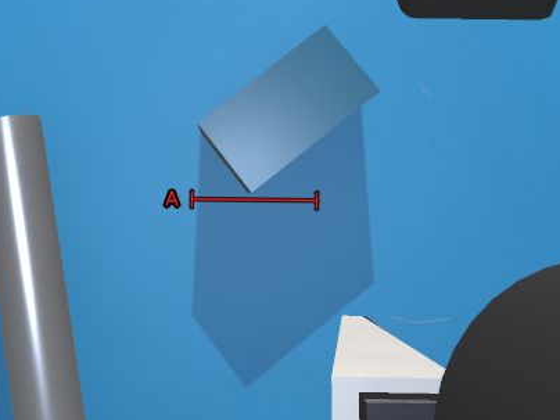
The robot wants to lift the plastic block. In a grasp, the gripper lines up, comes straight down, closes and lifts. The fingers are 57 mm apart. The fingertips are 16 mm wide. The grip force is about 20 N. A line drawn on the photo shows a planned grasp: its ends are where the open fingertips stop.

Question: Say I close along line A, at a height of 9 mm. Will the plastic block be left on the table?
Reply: Yes.
